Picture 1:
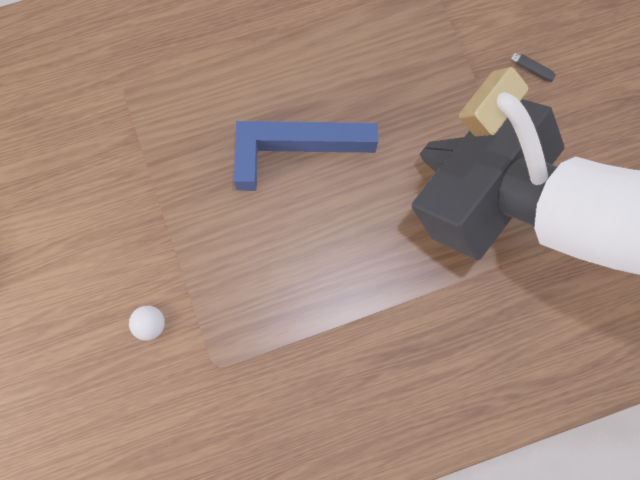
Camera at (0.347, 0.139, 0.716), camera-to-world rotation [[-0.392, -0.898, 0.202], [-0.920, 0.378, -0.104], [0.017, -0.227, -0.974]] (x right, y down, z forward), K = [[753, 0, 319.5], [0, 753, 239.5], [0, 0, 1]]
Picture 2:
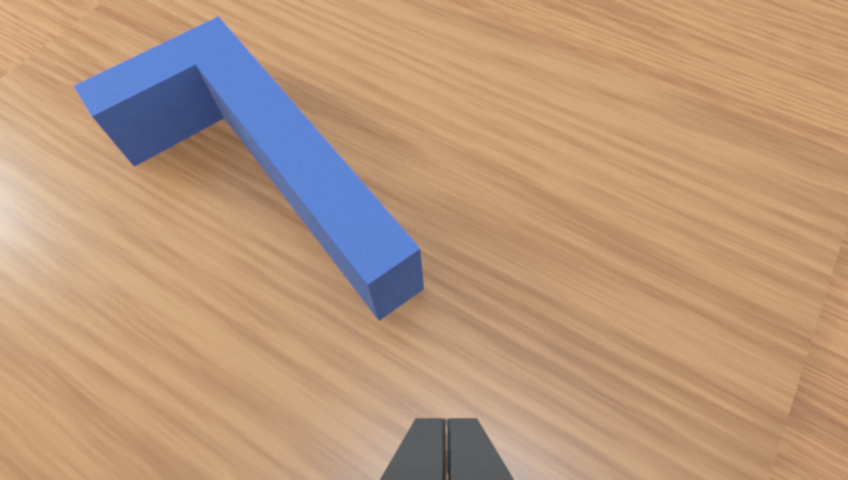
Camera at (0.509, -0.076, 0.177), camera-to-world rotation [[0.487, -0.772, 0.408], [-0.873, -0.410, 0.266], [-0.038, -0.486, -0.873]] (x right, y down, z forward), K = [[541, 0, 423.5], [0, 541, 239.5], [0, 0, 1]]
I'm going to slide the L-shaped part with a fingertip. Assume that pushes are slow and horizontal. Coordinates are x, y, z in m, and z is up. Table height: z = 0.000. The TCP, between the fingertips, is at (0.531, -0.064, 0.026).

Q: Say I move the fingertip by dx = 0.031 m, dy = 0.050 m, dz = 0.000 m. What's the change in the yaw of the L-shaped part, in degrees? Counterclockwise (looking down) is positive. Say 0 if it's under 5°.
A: 0
